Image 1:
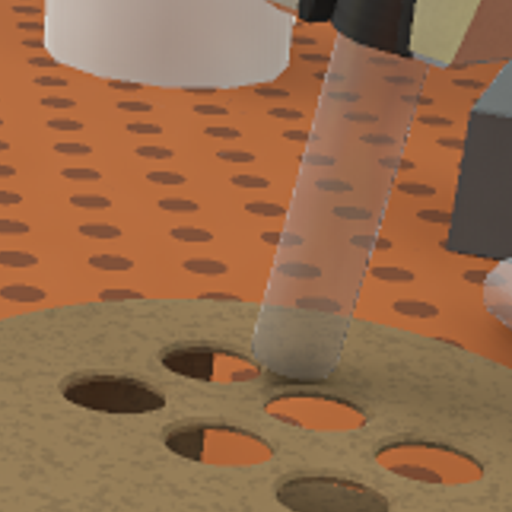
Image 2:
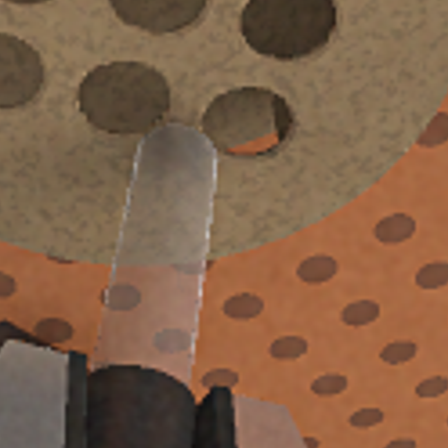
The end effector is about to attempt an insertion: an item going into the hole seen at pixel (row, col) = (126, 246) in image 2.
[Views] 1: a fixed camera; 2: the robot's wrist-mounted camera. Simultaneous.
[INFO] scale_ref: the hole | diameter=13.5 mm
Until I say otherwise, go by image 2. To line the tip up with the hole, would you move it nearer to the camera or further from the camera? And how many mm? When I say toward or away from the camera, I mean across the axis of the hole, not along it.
Nearer, 2 mm
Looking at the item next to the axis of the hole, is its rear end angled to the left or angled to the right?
Left
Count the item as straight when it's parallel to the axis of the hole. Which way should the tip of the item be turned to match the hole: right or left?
Left
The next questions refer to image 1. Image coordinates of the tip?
(292, 360)
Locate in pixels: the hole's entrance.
(212, 360)
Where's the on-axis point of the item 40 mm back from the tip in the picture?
(376, 74)
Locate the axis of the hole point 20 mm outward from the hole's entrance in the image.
(229, 218)
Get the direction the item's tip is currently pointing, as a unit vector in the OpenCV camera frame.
[-0.19, 0.82, 0.54]
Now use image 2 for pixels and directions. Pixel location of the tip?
(178, 153)
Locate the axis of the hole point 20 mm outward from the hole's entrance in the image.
(259, 222)
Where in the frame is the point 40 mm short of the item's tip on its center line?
(141, 368)
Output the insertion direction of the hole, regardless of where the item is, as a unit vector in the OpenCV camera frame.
[0.00, -0.53, 0.85]
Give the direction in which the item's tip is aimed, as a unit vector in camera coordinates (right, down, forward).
[0.14, -0.53, 0.84]
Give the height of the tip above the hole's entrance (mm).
2 mm
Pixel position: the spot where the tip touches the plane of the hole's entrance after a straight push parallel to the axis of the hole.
(177, 145)
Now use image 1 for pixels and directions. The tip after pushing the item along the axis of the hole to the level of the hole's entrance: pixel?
(290, 373)
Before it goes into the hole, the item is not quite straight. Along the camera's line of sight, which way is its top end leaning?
Toward the camera
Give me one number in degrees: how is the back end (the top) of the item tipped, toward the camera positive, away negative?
+3°
